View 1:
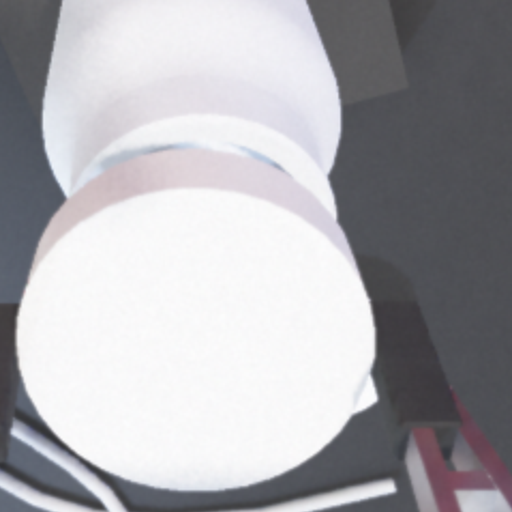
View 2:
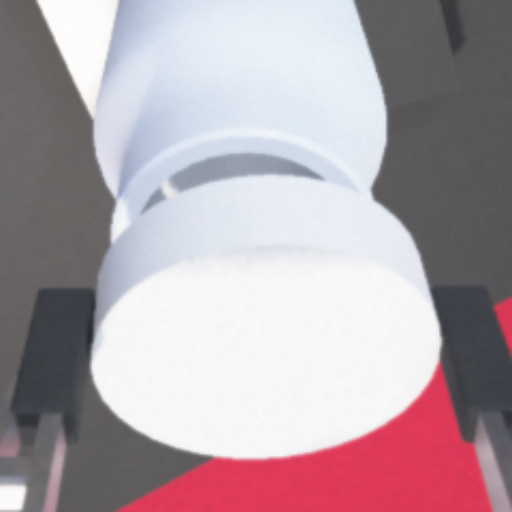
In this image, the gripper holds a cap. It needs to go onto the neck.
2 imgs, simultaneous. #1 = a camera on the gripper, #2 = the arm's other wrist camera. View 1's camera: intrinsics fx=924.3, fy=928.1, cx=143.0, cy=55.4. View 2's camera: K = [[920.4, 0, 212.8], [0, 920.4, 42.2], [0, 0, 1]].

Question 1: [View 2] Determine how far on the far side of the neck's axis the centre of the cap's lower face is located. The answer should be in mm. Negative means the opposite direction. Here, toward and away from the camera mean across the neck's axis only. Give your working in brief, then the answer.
View 2: leading end at (259, 290), neck at (244, 243)
View 1: leading end at (192, 296), neck at (200, 234)
Let g be the gap along the axis, d the offset away from view 2's camera, and s the offset to the right in view 2
s ≈ 2.1 mm
In view 2 it looks 7.6 mm out along the axis: 0.64 g + 0.77 d - 0.01 s = 7.6
In view 1 it looks 9.7 mm out along the axis: 0.62 g - 0.78 d - 0.03 s = 9.7
Solving: g = 13.8 mm, d = -1.6 mm
Answer: -1.6

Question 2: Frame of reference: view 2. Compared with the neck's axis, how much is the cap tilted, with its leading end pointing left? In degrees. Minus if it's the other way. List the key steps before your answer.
Leading end at (259, 290)
10 mm back along its center line: (264, 342)
If it were straight, that would be at (262, 336)
The difference has a component of 1.7 px right
At about 6.47 px/mm, that's 1.7 / 6.47 = 0.3 mm
Its rear end leans asin(0.3 / 10) = 2° that way, so its leading end points left
Answer: 2

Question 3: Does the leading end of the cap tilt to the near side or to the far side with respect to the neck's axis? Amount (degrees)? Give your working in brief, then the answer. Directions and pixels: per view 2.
If it were straight, the cap would be seen about 43° from end-on
It's seen about 51° from end-on
Its rear end leans 51 - 43 = 8° to the far side, so its leading end points to the near side
Answer: Near side, 8°

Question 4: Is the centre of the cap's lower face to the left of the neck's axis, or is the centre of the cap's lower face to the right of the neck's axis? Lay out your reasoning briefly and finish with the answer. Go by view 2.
Leading end at (259, 290), neck at (244, 243)
Gap along the axis ≈ 13.7 mm
Pushed straight on, it lands at (255, 236)
Its miss has a component of 11.6 px right
Scale that way ≈ 5.64 px/mm
Offset = 11.6 / 5.64 = 2.1 mm
Answer: Right
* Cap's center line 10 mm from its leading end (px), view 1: (193, 334)
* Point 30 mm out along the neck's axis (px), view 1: (211, 365)
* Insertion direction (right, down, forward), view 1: [0.00, -0.46, 0.89]
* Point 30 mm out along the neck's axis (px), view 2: (250, 375)
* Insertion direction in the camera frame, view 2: [0.00, -0.46, 0.89]
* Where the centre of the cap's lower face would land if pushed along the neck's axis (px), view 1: (189, 242)
